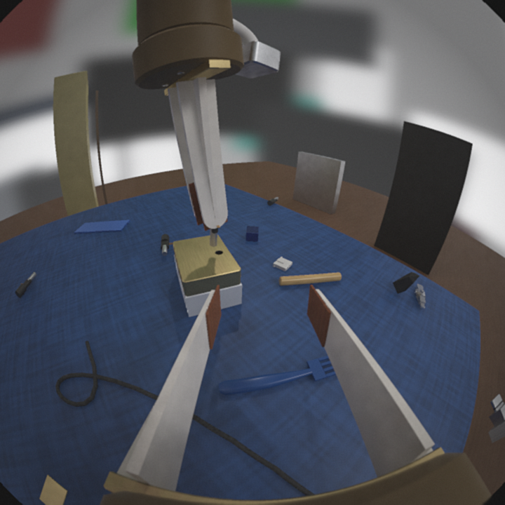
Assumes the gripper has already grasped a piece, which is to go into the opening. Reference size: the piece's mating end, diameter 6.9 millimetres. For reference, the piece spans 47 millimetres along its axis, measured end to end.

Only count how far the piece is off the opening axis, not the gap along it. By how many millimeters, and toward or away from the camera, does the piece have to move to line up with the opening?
3 mm away from the camera.

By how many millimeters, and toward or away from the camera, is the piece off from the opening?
3 mm toward the camera.

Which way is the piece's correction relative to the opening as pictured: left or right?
Right
